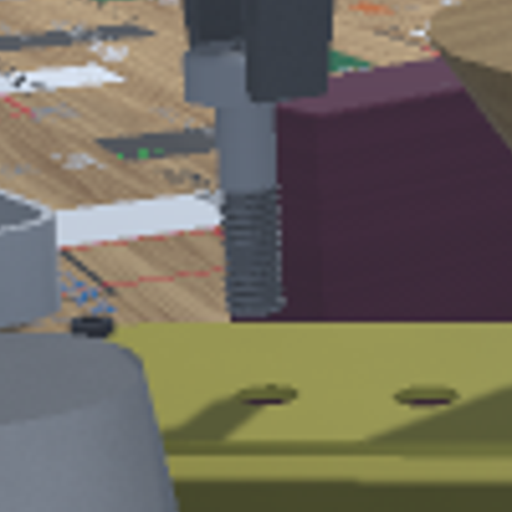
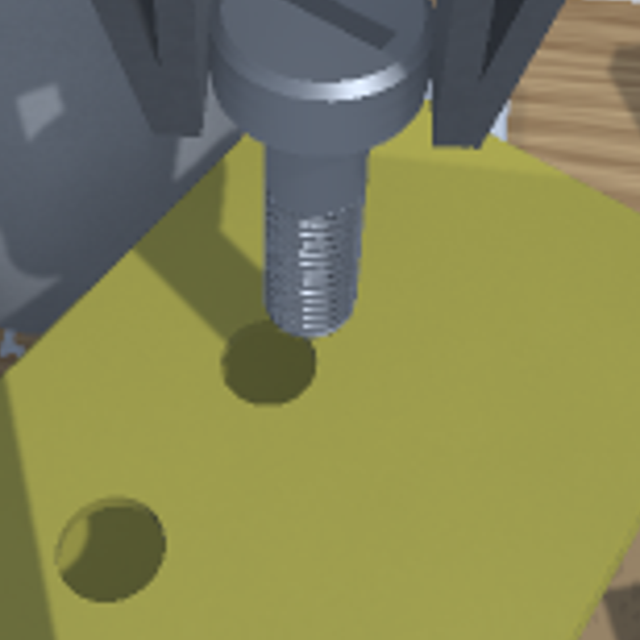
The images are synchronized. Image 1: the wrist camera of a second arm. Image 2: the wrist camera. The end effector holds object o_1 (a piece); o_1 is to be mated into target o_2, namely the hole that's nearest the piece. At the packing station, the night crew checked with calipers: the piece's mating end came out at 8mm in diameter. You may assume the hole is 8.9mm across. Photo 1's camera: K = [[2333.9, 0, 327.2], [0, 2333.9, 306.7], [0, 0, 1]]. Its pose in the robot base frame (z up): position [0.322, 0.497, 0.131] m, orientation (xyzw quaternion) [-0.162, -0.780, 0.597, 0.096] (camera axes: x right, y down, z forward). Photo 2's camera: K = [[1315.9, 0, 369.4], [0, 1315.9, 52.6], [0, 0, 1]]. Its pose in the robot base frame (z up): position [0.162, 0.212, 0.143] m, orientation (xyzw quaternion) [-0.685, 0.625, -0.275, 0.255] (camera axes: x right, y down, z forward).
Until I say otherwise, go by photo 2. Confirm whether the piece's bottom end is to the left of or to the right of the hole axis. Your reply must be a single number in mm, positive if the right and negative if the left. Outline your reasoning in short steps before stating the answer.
Tip at (309,300), hole at (268,362)
Gap along the axis ≈ 11.0 mm
Pushed straight in, it lands at (306,367)
Its miss has a component of 38.3 px to the right
Scale that way ≈ 10.94 px/mm
Offset = 38.3 / 10.94 = 3.5 mm
=> 3.5
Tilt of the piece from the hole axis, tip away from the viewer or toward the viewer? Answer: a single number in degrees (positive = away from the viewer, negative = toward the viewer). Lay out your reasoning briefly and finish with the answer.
Tip at (309,300)
30 mm back along its center line: (321,58)
If it were straight, that would be at (321,58)
The difference has a component of 0.0 px toward the viewer
At about 10.48 px/mm, that's 0.0 / 10.48 = 0.0 mm
Its top leans asin(0.0 / 30) = 0° that way
=> 0
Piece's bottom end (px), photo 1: (254,308)
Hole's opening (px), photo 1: (266,395)
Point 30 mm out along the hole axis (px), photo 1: (254,173)
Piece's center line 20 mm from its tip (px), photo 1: (246,160)
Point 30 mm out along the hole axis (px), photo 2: (270,153)
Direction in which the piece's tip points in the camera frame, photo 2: [-0.06, 0.69, 0.72]
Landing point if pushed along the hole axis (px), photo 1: (258,387)
